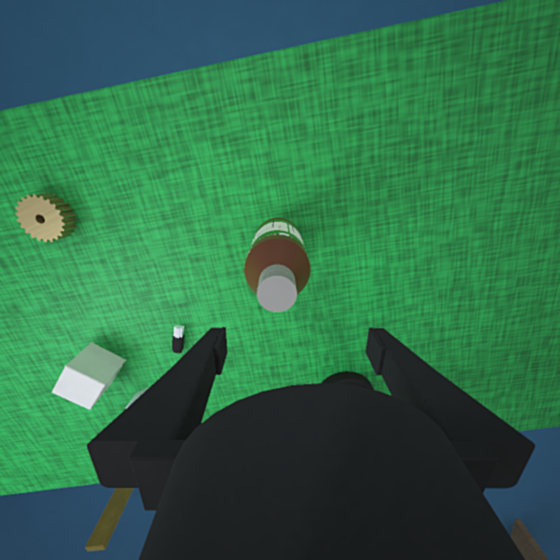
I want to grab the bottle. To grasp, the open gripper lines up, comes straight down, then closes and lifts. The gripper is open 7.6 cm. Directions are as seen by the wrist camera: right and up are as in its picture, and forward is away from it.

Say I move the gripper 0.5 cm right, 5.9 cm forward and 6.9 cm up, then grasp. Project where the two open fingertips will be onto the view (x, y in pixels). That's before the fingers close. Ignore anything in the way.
[248, 231] and [347, 231]

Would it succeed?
No.

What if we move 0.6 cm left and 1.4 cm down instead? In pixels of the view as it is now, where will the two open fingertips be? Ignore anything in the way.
[215, 365] and [355, 366]

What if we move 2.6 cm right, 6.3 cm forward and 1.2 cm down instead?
[275, 336] and [373, 337]

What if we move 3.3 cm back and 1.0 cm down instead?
[211, 379] and [391, 380]

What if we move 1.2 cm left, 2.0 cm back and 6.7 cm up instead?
[192, 206] and [354, 207]
